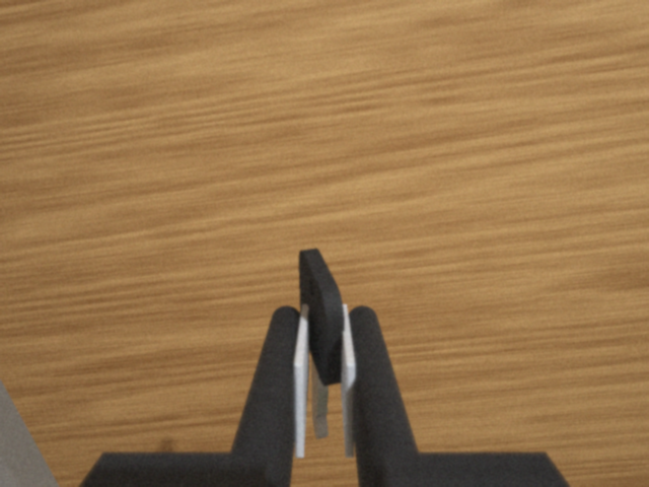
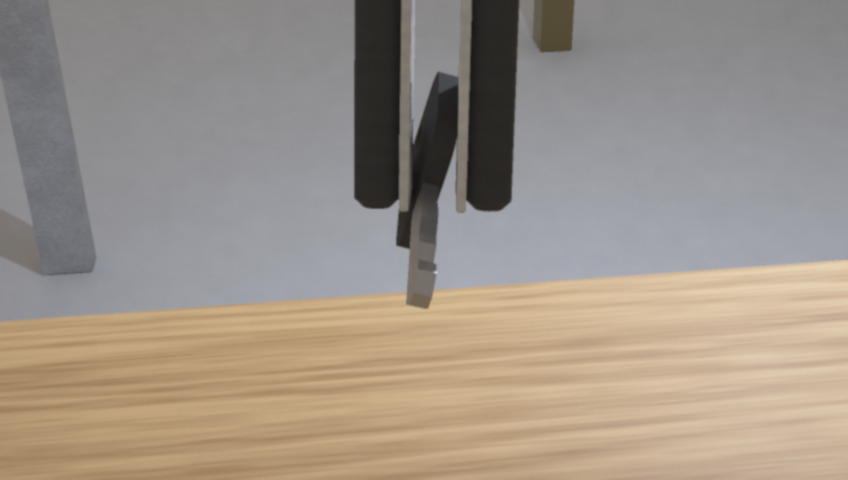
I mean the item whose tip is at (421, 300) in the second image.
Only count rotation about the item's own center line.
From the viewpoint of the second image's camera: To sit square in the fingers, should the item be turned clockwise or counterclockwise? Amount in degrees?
15° counterclockwise
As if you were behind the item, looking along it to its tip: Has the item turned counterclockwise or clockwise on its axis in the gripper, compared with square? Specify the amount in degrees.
15° counterclockwise
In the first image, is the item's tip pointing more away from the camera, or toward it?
Away
